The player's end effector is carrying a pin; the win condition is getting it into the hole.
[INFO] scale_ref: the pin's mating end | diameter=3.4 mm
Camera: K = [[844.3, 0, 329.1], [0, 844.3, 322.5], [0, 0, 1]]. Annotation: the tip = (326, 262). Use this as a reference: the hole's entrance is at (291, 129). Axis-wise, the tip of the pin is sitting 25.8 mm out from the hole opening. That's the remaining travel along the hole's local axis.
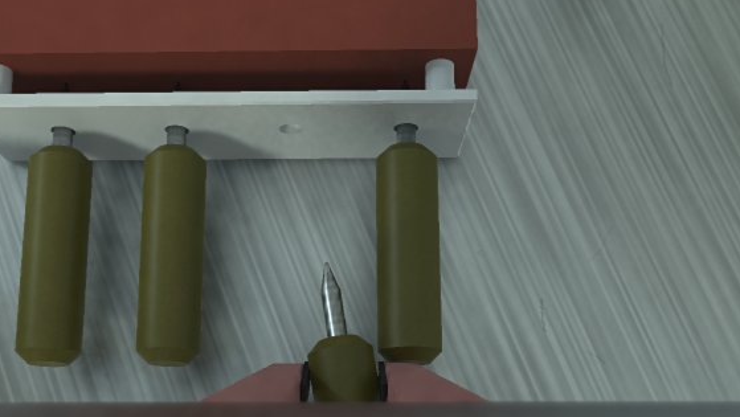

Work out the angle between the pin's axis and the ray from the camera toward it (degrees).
74
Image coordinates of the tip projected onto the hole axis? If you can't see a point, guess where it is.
(289, 268)
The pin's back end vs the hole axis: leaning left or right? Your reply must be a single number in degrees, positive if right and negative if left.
+8
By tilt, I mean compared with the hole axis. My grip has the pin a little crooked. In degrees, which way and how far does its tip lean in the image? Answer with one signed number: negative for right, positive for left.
8°
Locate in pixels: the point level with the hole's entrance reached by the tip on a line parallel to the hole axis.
(326, 120)
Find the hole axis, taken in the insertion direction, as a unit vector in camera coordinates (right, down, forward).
[0.00, -0.98, 0.19]
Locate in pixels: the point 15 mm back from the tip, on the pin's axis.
(339, 348)
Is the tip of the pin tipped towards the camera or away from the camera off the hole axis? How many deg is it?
2° away
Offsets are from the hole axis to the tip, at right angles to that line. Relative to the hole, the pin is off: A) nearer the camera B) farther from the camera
A
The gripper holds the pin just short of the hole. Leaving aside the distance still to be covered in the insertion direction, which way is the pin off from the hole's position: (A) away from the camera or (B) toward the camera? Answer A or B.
B
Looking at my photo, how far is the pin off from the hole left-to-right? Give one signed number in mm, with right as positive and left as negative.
+6.3 mm
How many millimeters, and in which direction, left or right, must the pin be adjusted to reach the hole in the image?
6.3 mm, left
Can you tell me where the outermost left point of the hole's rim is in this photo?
(278, 129)
